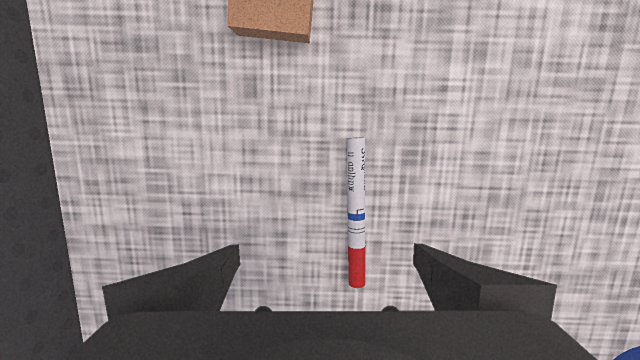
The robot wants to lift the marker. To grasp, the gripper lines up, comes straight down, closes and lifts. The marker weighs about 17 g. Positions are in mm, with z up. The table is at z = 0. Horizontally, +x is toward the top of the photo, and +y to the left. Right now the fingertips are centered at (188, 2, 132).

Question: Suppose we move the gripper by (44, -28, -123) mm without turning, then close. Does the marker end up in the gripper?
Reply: Yes.
